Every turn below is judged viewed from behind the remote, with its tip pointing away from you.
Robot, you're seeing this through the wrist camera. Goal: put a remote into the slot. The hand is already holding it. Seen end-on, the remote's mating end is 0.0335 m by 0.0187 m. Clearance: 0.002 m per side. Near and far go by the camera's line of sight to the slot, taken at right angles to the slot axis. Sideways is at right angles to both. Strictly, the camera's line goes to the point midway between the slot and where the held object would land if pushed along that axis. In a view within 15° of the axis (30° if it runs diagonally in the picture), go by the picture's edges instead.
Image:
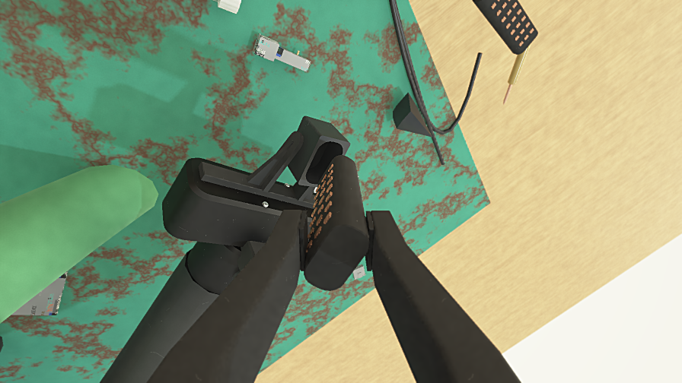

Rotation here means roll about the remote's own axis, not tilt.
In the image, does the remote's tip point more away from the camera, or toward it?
away
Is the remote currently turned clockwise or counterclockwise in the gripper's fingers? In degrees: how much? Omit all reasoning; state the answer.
clockwise, 31 degrees
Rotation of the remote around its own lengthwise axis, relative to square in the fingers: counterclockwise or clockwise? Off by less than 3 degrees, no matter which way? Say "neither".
clockwise
